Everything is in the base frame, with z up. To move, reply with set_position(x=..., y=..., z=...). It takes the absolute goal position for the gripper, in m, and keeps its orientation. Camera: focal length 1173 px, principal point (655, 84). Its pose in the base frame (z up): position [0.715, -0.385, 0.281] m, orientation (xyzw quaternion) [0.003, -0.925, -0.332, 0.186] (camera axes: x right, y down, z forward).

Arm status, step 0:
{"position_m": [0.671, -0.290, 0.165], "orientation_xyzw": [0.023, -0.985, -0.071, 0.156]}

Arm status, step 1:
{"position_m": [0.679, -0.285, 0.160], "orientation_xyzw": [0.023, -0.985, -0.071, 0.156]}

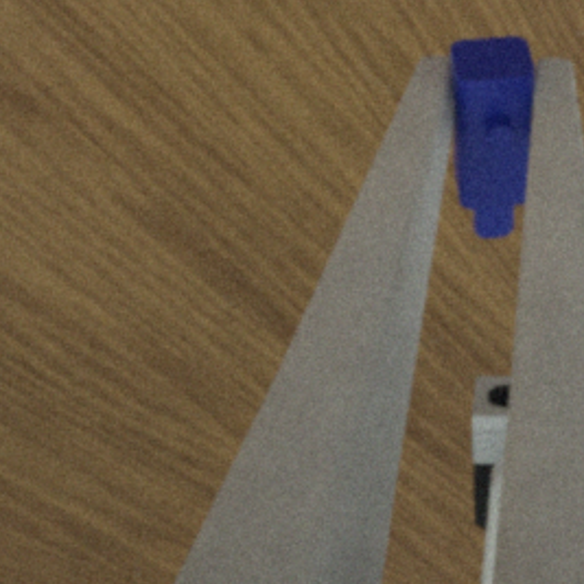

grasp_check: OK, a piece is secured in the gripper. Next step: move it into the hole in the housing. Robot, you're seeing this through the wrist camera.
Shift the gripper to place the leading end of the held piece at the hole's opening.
set_position(x=0.678, y=-0.258, z=0.169)

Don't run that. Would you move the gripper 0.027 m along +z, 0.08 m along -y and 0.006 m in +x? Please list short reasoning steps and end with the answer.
Now at [0.679, -0.285, 0.160]
Move by [0.006, -0.080, 0.027]
x: 0.679 + 0.006 = 0.685
y: -0.285 - 0.080 = -0.365
z: 0.160 + 0.027 = 0.187
Answer: set_position(x=0.685, y=-0.365, z=0.187)
